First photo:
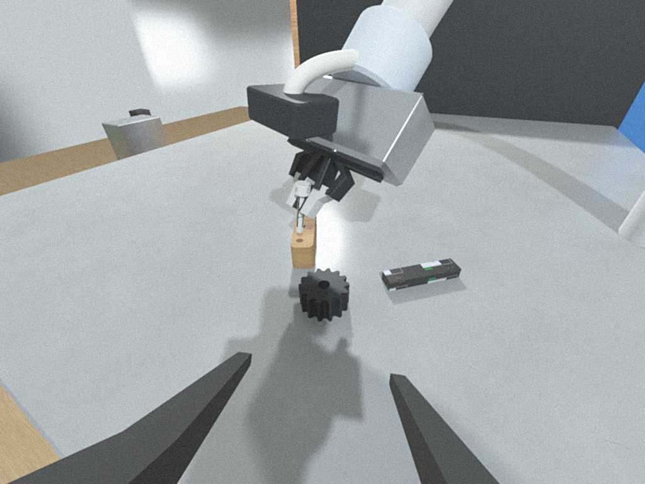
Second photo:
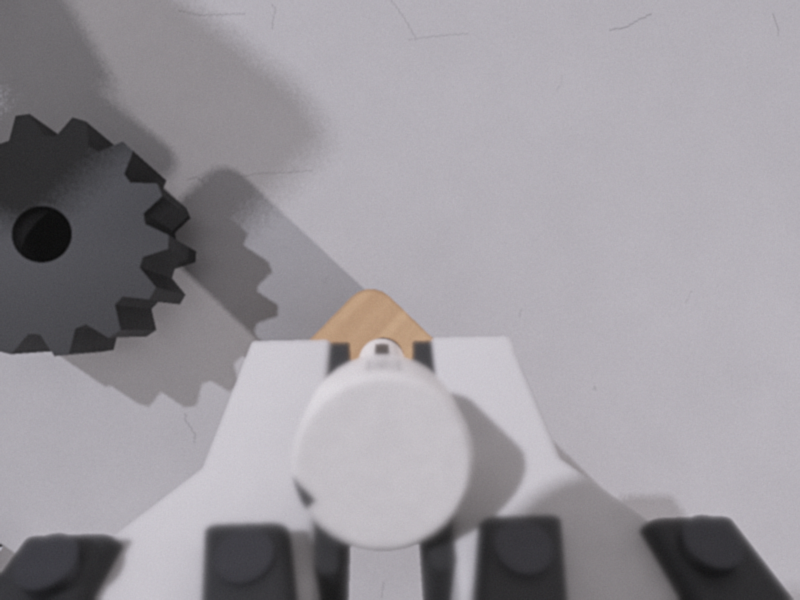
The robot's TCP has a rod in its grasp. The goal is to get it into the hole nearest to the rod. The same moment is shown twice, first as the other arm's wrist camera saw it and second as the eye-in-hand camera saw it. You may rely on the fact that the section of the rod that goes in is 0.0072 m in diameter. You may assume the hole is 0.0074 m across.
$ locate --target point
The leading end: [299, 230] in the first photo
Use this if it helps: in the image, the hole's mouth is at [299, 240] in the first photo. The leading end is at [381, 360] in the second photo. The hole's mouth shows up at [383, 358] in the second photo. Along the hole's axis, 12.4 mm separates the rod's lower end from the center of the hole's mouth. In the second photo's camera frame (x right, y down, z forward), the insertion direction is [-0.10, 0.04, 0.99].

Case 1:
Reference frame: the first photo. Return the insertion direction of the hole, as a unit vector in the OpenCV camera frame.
[0.02, 0.82, 0.57]

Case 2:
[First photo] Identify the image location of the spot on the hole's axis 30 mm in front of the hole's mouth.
[297, 215]

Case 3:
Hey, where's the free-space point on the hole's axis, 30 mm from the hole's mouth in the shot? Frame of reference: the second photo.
[400, 367]

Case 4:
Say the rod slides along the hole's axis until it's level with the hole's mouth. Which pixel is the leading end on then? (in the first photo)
[300, 241]

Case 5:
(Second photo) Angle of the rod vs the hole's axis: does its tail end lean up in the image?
no

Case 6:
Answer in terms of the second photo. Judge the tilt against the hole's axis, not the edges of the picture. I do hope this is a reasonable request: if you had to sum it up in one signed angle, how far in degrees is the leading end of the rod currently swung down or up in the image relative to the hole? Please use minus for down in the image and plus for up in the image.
+6.5°

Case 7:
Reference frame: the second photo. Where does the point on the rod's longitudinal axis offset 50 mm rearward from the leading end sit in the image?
[383, 461]

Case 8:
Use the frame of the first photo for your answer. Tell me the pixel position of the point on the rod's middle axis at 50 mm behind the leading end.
[302, 184]

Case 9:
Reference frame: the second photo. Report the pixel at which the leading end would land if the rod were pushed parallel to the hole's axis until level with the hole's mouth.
[376, 357]

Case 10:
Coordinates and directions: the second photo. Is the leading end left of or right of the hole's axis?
left

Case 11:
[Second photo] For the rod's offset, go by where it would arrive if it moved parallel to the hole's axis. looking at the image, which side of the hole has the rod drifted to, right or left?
left

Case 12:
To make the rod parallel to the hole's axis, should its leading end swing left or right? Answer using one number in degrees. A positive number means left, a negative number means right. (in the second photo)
4.0
